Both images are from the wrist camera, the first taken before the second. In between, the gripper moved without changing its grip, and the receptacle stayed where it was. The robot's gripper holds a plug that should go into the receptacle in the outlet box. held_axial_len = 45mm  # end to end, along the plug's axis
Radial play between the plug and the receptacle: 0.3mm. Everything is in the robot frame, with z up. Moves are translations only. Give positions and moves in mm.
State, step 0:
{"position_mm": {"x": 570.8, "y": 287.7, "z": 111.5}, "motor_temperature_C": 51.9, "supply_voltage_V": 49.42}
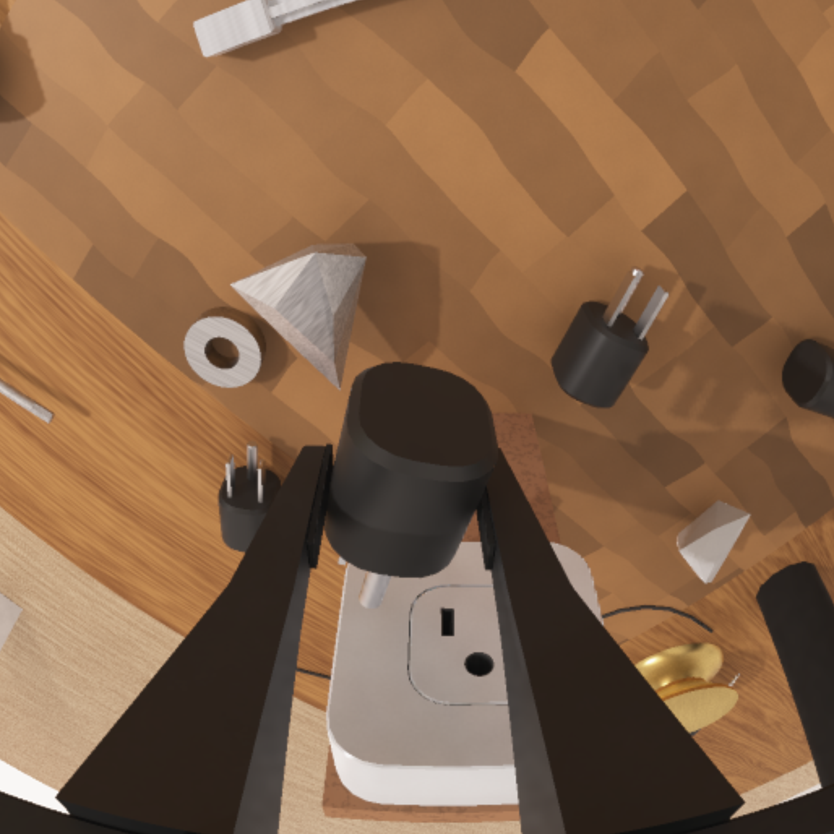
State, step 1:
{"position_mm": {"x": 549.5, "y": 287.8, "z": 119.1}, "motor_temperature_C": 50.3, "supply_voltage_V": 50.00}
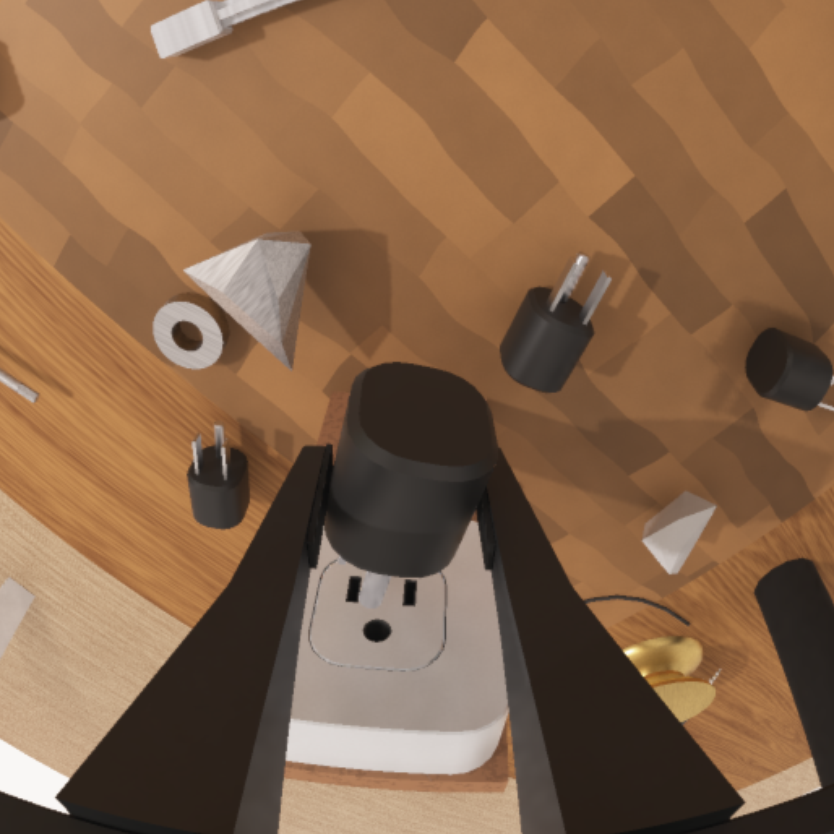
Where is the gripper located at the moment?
{"x": 549.5, "y": 287.8, "z": 119.1}
